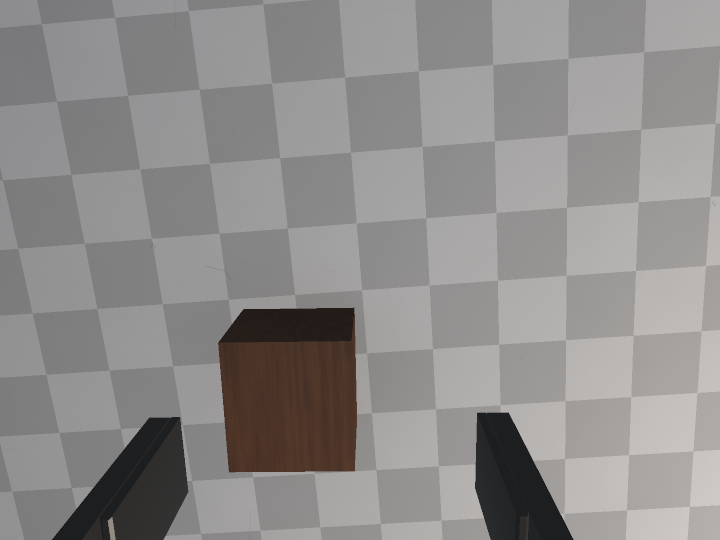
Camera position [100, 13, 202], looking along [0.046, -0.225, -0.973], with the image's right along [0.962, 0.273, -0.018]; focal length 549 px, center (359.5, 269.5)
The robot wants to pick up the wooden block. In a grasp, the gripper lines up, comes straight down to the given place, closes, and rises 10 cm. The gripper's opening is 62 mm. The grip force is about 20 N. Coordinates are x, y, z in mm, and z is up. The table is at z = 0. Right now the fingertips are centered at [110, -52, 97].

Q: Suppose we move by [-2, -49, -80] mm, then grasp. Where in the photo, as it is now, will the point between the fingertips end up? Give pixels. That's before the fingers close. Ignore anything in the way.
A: [304, 445]

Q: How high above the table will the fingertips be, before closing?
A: 17 mm

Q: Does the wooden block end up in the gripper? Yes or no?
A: Yes
